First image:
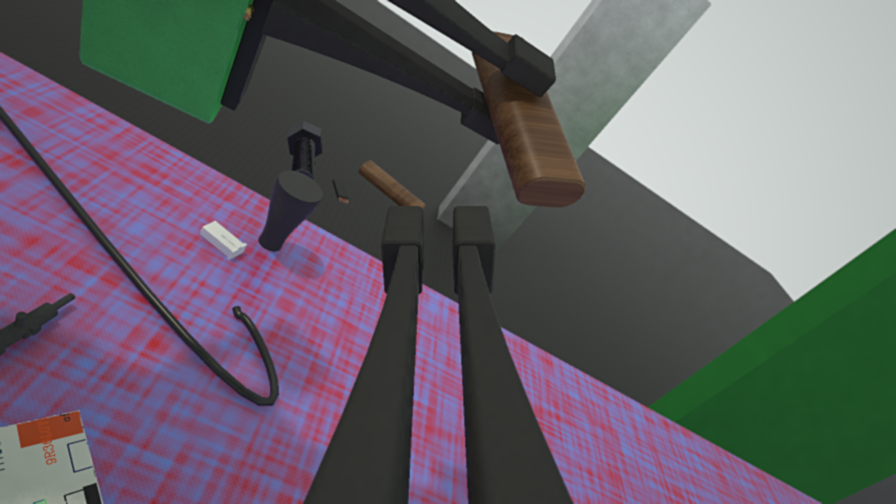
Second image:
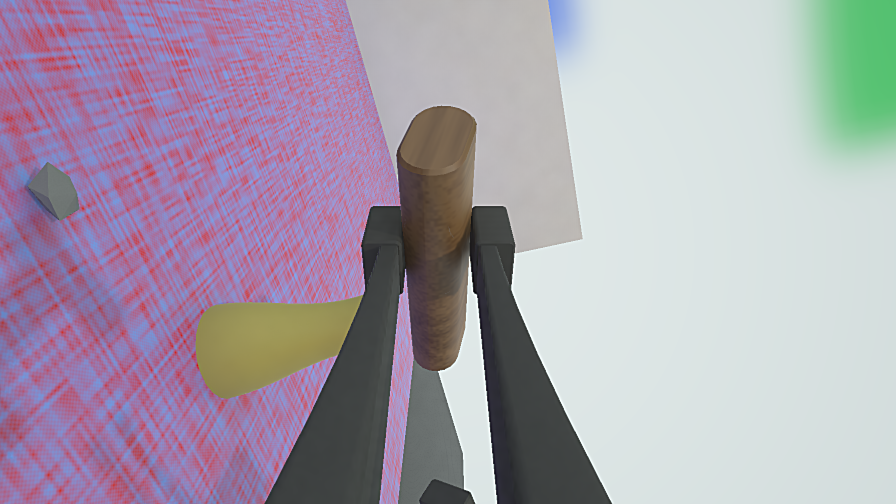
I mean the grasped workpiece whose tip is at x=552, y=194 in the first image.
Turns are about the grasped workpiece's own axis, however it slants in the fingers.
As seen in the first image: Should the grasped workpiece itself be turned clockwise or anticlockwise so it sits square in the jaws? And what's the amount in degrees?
14.2° clockwise

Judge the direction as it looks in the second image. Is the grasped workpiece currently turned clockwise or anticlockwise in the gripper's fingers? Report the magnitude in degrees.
14.2° clockwise

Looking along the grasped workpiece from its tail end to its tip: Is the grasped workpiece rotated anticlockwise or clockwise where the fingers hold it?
Clockwise
